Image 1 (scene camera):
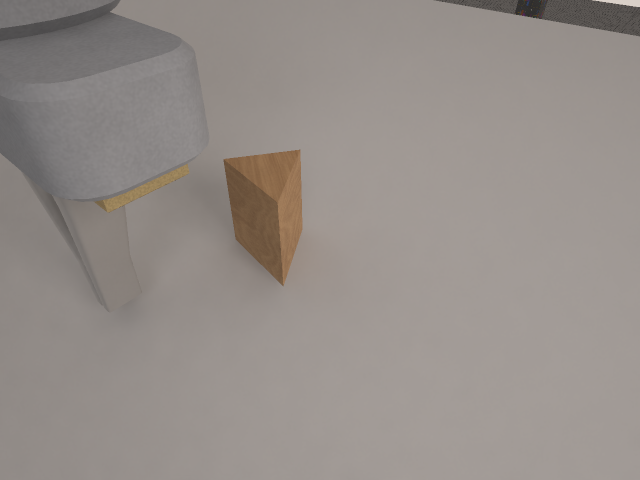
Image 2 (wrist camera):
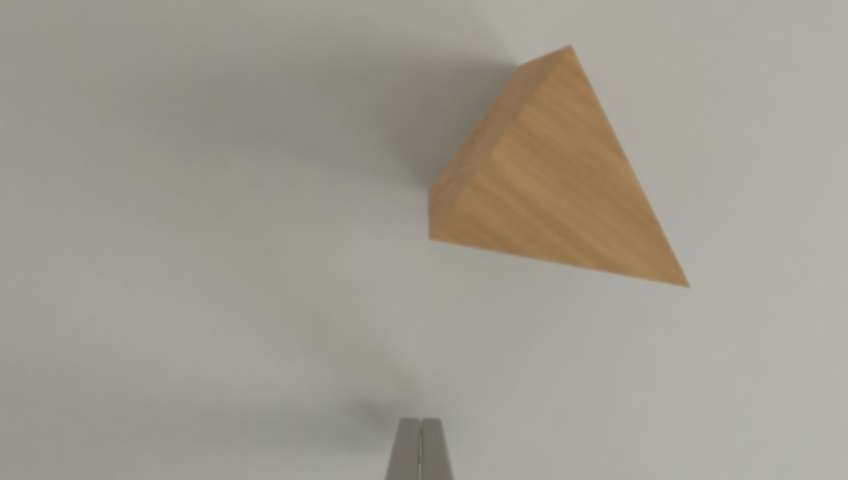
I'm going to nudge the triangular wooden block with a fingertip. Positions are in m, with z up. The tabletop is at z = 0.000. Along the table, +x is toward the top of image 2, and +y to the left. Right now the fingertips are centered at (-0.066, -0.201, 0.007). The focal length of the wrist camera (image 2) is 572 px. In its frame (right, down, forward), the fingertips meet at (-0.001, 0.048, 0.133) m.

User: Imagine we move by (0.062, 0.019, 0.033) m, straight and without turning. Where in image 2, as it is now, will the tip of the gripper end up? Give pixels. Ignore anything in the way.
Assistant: (293, 212)

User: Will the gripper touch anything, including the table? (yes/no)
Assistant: no
